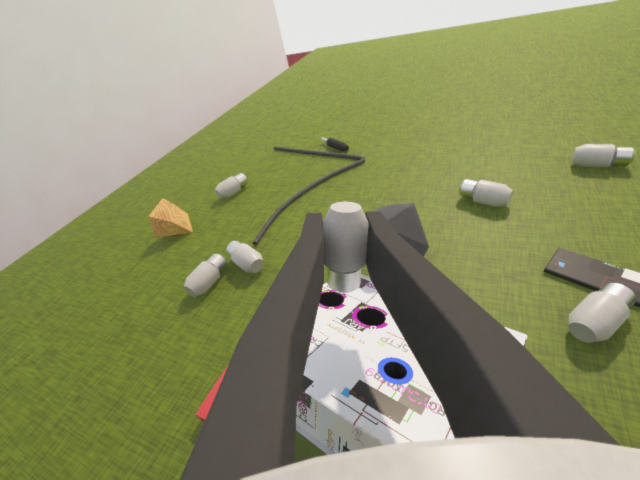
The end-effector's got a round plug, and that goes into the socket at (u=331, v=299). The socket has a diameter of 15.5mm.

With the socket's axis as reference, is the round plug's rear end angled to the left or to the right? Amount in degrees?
left, 1°
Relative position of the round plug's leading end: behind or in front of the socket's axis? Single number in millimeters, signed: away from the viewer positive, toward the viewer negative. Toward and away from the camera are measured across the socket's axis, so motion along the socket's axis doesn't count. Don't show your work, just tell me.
-29
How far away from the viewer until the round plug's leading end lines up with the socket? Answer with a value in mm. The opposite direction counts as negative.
29
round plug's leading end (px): (343, 286)
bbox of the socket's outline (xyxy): [317, 291, 344, 307]
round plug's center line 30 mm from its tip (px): (345, 227)
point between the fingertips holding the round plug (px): (343, 234)
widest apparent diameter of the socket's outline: 27 px
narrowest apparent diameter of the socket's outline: 15 px
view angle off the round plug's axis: 55°
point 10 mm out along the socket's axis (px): (331, 284)
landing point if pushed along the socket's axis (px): (341, 332)
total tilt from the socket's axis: 3°
